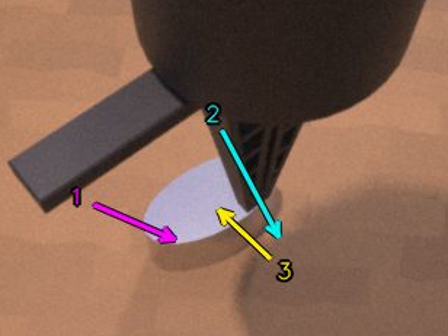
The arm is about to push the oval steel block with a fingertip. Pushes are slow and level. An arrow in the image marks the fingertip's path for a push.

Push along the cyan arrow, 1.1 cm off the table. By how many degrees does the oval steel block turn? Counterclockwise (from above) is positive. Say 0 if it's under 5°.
-52
